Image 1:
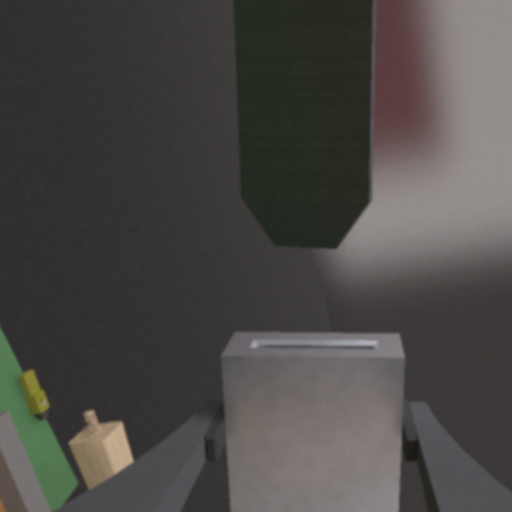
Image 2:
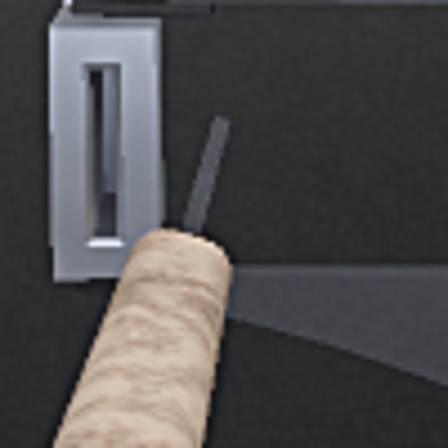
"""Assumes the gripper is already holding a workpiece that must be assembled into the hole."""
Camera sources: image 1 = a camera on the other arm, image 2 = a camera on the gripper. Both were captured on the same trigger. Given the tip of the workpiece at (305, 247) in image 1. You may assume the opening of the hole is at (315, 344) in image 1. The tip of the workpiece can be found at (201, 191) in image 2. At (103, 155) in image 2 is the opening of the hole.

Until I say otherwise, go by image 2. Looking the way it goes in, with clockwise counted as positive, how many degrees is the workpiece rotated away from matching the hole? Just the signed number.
+16
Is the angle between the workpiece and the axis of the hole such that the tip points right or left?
Right
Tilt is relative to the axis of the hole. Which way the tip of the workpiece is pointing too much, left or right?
It points too much to the right.
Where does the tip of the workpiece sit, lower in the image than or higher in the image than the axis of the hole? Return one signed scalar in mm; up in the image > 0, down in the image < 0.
-0.7
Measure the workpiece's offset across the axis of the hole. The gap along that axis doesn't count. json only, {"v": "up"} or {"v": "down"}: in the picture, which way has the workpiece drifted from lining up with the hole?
{"v": "down"}
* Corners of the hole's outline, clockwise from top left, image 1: (257, 340), (374, 341), (374, 347), (254, 346)
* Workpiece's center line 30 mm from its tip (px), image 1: (303, 54)
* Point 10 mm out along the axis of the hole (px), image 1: (315, 296)
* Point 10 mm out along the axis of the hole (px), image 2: (100, 169)
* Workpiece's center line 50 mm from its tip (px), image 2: (174, 286)
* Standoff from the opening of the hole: 22.1 mm
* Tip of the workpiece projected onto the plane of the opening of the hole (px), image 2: (201, 160)
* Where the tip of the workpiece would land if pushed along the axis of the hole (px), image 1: (307, 368)
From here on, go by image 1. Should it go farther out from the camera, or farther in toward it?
Farther out from the camera, 13.5 mm.
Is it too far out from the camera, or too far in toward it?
Too far in toward the camera, 13.5 mm.
